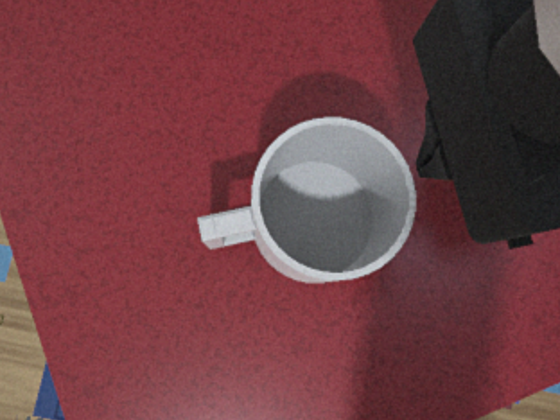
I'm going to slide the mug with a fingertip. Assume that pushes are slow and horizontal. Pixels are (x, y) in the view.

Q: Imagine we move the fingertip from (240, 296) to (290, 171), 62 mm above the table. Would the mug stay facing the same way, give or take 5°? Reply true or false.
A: false
